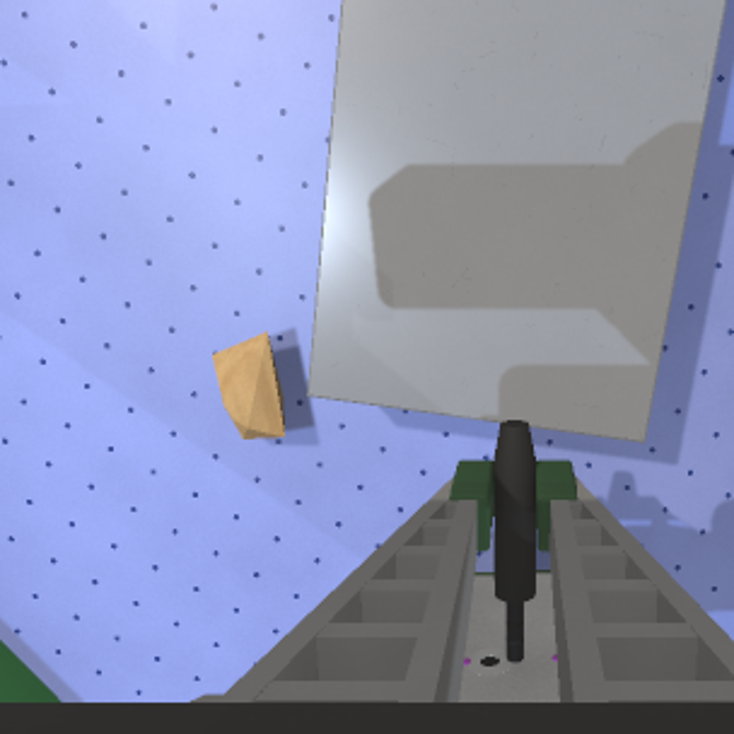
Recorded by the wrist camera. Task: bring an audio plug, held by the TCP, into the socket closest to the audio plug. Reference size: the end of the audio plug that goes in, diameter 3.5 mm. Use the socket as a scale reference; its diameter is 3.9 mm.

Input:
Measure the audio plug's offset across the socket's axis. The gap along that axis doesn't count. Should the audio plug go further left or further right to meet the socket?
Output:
left
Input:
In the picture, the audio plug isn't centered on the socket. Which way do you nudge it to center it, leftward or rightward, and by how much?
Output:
Leftward, 4.9 mm
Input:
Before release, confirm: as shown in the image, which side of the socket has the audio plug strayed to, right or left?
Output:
Right
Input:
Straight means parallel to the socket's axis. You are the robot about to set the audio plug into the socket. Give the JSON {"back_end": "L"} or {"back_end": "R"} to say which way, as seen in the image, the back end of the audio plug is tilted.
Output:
{"back_end": "R"}
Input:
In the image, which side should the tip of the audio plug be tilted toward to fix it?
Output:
Right
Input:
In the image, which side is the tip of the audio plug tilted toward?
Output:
Left
